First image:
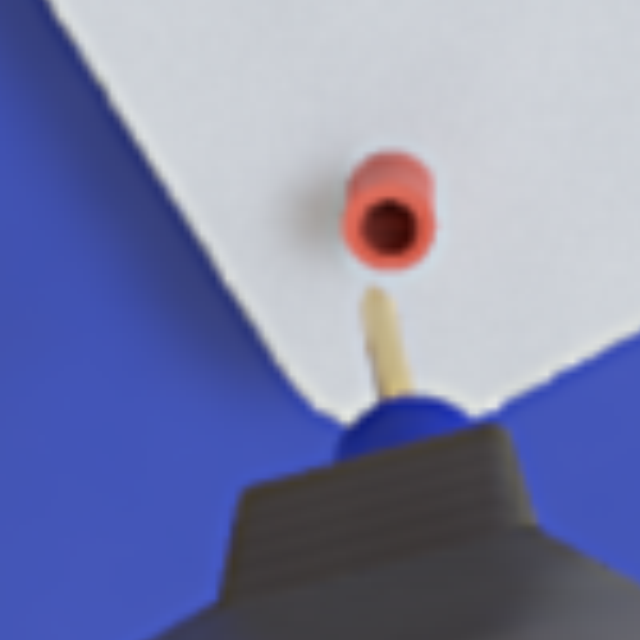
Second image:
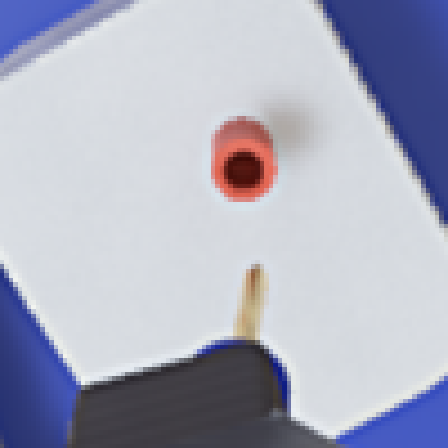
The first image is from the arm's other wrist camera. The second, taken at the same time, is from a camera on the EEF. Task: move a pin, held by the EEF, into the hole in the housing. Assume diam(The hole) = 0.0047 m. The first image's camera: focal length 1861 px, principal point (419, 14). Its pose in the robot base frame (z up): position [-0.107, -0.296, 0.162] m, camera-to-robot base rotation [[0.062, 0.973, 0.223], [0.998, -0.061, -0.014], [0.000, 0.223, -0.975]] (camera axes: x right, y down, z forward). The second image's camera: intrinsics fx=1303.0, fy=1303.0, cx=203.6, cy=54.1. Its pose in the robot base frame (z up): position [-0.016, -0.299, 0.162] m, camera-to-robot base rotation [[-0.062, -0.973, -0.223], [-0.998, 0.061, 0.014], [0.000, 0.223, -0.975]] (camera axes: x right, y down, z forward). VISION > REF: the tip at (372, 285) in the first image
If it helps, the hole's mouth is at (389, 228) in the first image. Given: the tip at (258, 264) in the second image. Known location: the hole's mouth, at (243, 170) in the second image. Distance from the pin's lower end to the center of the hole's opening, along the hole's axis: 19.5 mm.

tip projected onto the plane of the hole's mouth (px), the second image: (251, 196)
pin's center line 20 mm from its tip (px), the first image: (401, 421)
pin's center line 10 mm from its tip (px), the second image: (251, 307)
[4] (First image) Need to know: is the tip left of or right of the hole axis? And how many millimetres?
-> left, 1.0 mm
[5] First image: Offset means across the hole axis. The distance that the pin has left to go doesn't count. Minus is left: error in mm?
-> -1.0 mm
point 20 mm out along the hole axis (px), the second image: (250, 237)
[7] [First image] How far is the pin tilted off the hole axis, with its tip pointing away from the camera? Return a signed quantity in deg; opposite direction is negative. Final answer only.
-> 0
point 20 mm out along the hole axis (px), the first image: (384, 330)
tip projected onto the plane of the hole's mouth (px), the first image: (378, 191)
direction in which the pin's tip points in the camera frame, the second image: [0.11, -0.21, 0.97]
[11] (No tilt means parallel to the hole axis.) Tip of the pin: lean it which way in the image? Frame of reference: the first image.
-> Right
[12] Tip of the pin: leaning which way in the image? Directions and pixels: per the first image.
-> Left
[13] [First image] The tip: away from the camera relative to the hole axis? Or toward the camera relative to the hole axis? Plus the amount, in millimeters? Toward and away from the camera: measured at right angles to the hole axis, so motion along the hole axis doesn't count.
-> toward, 2.9 mm
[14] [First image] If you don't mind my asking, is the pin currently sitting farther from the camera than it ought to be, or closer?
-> closer
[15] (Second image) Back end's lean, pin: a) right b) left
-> b
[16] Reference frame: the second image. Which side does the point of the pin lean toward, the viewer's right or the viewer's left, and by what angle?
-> The viewer's right, 6°
